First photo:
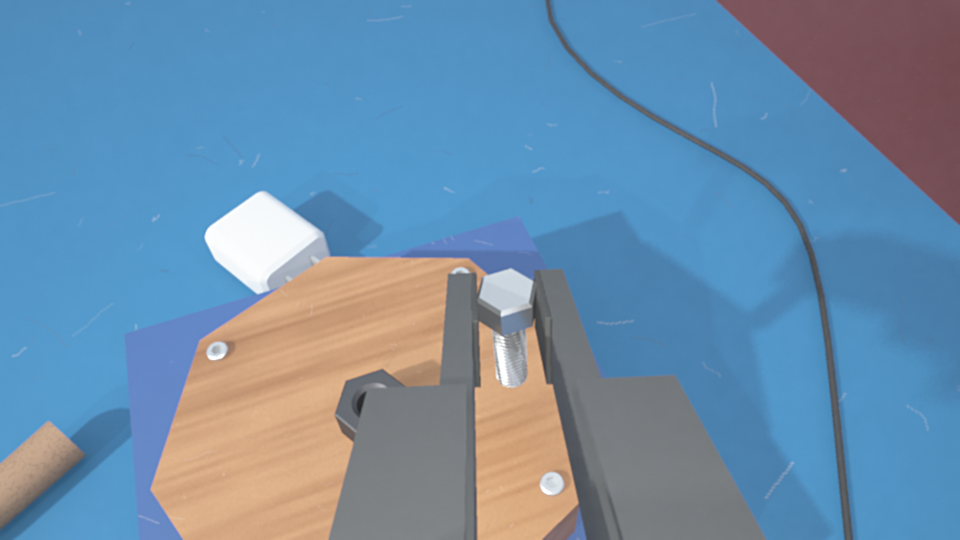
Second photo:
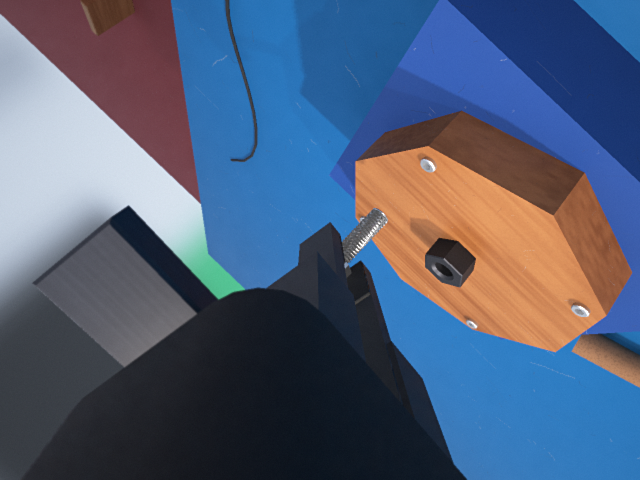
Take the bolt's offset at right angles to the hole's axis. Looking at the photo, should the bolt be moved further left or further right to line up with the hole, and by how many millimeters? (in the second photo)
Further right, 33.0 mm
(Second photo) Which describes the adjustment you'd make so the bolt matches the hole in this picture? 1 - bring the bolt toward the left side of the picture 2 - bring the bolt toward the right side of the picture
2
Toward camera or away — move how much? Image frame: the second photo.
14.1 mm away from the camera.
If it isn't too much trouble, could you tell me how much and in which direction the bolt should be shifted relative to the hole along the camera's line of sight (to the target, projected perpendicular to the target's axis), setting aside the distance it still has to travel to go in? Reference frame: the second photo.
14.1 mm away from the camera
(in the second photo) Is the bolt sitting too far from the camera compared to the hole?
No
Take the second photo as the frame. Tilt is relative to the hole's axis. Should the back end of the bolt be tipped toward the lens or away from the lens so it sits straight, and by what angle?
Toward the lens, 5°
